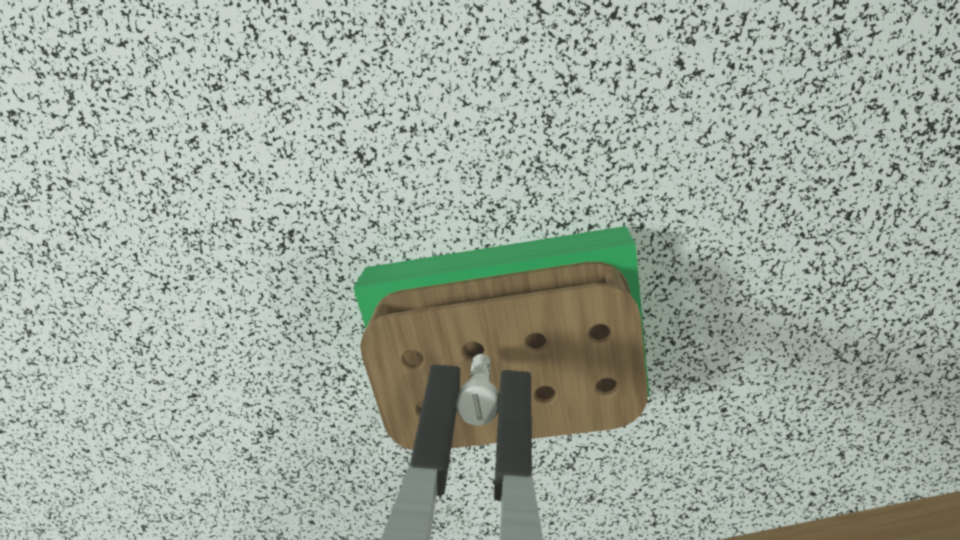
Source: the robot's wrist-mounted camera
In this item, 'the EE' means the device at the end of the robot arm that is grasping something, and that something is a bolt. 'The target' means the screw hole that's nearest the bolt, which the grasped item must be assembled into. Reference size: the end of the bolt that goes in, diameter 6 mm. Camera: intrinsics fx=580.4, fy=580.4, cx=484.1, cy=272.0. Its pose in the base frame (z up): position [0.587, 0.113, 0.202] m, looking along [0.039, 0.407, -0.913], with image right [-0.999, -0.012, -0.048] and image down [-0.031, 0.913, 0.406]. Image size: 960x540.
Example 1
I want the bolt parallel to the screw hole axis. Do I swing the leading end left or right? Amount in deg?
0°
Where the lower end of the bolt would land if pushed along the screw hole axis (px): (482, 350)
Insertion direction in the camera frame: [0.05, -0.41, 0.91]
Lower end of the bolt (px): (481, 362)
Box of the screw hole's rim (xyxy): [463, 342, 484, 360]
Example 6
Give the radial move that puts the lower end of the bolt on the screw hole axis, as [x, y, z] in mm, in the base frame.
[2.9, 0.7, 0.0]
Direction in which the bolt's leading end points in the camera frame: [0.03, -0.24, 0.97]
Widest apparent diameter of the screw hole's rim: 21 px
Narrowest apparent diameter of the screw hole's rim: 18 px
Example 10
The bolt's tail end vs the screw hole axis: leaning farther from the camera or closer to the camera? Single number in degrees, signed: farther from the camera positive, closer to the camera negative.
-10
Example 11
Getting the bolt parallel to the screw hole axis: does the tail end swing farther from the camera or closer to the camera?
Farther
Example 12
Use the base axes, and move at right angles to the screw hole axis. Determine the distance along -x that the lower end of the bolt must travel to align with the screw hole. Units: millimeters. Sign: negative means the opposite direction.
-2.9
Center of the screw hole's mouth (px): (473, 351)
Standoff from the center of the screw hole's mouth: 7.2 mm
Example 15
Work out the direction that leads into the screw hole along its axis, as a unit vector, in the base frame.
[0.00, 0.00, -1.00]
